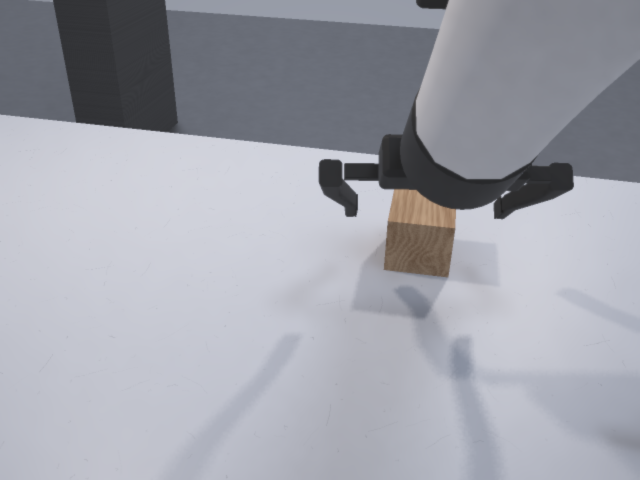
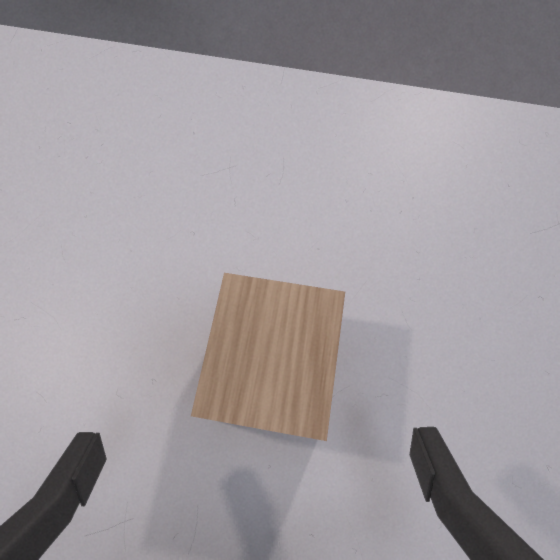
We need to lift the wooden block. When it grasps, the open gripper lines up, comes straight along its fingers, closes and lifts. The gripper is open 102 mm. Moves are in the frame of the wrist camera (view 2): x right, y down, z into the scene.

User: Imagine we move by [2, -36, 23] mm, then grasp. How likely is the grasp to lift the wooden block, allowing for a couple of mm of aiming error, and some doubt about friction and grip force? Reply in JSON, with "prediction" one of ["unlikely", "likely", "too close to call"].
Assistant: {"prediction": "too close to call"}

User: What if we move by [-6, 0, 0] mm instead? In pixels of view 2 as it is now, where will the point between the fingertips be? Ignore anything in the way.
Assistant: [239, 443]

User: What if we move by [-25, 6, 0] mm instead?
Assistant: [180, 461]

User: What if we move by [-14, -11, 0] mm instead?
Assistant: [215, 410]

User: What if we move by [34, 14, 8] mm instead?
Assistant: [355, 474]
